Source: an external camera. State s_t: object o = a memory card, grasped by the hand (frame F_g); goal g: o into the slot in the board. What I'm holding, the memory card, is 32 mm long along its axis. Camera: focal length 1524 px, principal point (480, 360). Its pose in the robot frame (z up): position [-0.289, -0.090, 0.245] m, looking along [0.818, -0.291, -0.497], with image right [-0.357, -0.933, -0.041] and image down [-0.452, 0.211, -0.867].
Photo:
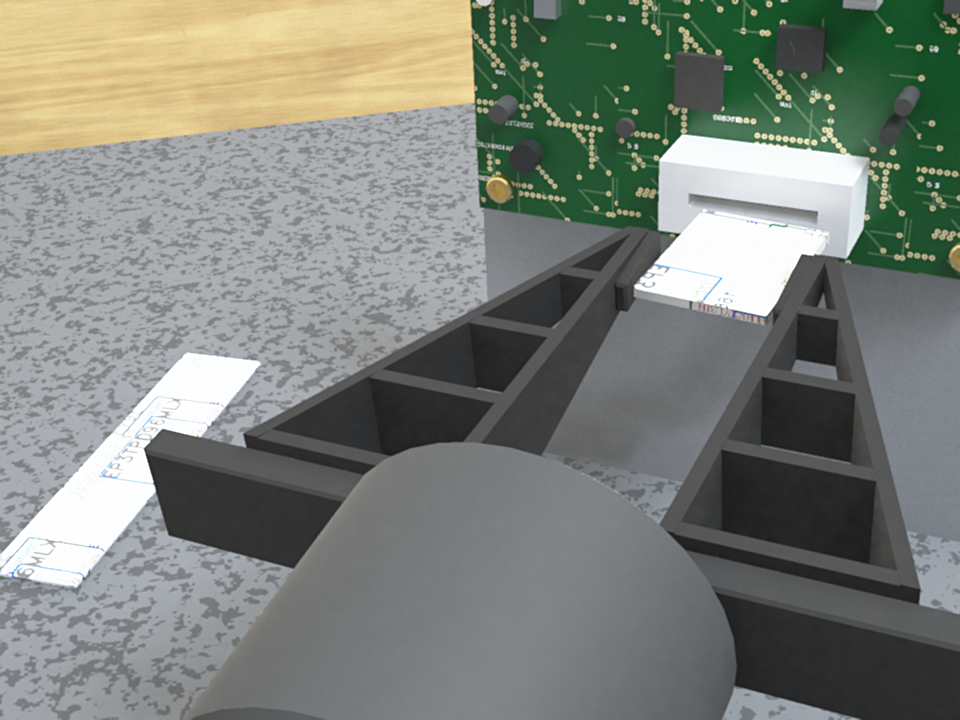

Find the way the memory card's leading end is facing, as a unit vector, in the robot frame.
[0.64, -0.77, 0.04]
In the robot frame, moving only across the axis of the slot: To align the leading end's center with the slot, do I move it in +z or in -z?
+z
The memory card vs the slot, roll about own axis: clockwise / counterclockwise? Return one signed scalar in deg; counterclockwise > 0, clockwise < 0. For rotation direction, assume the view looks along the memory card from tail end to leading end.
0.0
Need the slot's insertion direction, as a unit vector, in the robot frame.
[0.70, -0.72, 0.00]
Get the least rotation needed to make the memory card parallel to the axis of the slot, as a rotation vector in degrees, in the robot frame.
[2, 2, 5]
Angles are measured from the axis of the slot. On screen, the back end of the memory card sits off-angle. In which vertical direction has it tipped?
Down
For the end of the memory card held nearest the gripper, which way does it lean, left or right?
left
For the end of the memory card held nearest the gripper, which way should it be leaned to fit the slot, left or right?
right
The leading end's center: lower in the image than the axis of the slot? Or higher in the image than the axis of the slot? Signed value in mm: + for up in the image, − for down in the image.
-0.8
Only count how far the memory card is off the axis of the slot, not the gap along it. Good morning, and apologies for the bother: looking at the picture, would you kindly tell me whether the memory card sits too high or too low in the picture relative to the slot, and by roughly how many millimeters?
Too low, by 0.8 mm
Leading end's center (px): (765, 225)
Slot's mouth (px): (751, 208)
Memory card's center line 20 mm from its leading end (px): (724, 274)
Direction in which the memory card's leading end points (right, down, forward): [0.49, -0.49, 0.72]
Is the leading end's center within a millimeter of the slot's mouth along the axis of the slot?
No
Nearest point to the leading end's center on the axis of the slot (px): (745, 217)
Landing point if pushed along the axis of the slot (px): (771, 216)
